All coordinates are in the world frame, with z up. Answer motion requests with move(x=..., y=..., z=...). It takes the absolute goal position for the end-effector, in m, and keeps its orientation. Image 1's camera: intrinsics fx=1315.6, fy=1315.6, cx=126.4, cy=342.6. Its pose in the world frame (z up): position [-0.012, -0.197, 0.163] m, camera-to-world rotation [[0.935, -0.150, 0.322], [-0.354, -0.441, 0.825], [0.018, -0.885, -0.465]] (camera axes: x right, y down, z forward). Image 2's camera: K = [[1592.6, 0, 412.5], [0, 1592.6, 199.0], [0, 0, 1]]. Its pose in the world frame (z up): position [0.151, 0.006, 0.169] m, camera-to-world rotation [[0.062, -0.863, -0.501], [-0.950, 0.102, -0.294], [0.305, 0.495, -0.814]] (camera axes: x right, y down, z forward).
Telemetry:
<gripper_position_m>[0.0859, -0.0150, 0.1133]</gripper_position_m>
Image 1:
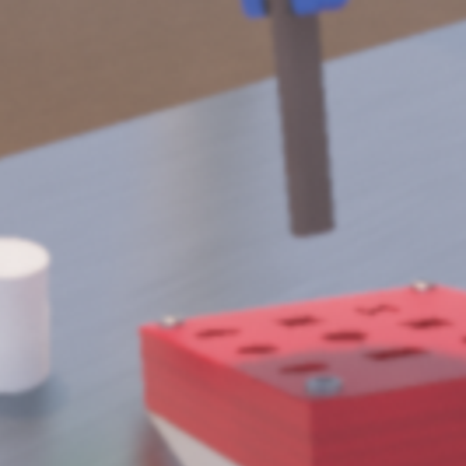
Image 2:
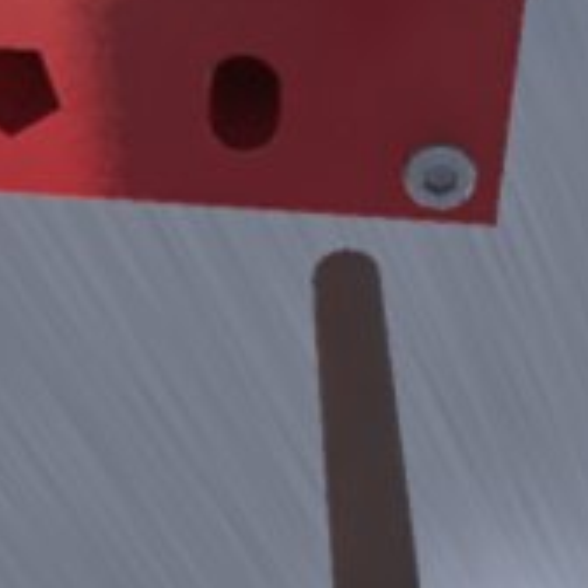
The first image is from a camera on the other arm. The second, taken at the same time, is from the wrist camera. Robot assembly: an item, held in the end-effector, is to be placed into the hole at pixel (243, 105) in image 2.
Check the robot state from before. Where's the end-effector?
[0.0859, -0.0150, 0.1133]
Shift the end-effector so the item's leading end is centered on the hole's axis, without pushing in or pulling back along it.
move(x=0.0876, y=-0.0062, z=0.1106)
